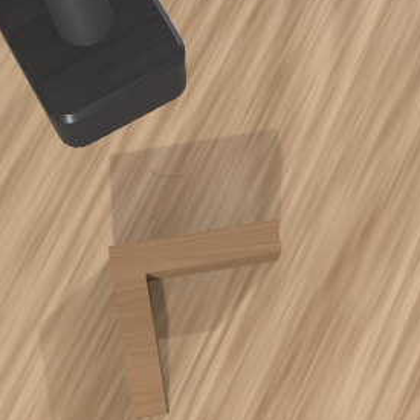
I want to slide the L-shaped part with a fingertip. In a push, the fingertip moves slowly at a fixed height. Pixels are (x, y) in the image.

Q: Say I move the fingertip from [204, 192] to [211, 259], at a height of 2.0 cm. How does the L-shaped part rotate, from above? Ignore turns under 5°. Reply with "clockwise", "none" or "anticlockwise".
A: clockwise
